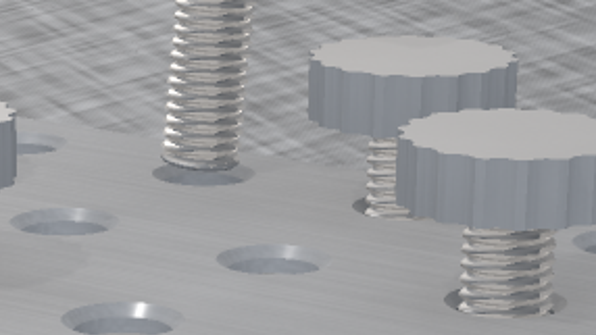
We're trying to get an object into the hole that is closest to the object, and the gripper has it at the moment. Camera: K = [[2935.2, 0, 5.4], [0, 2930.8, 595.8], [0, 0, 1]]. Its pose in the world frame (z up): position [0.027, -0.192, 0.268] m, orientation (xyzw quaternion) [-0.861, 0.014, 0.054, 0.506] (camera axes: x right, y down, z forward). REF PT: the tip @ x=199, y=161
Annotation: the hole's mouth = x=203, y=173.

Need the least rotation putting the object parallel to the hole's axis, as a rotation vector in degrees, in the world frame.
[-1, -5, 1]
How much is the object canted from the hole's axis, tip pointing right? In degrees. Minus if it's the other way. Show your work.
Tip at x=199, y=161
30 mm back along its center line: x=214, y=10
If it were straight, that would be at x=201, y=9
The difference has a component of 13.2 px right
At about 5.19 px/mm, that's 13.2 / 5.19 = 2.5 mm
Its back end leans asin(2.5 / 30) = 5° that way, so its tip points left
Answer: -5
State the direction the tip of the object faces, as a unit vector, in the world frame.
[-0.18, -0.11, -0.98]
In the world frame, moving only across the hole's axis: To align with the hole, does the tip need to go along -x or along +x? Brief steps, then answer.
Move right ≈ 0.9 mm, along [1.00, -0.03, -0.09]
Move farther from the camera ≈ 0.2 mm, along [0.02, 0.99, -0.13]
x: 0.9 × 1.0 + 0.2 × 0.02 = 0.9 mm
Answer: +x
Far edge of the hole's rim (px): x=203, y=163
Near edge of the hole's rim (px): x=203, y=183
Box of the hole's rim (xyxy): [161, 163, 245, 183]
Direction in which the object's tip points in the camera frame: [-0.07, 0.92, 0.39]
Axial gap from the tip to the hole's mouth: 2.5 mm
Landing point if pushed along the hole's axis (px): x=199, y=173
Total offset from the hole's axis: 0.9 mm
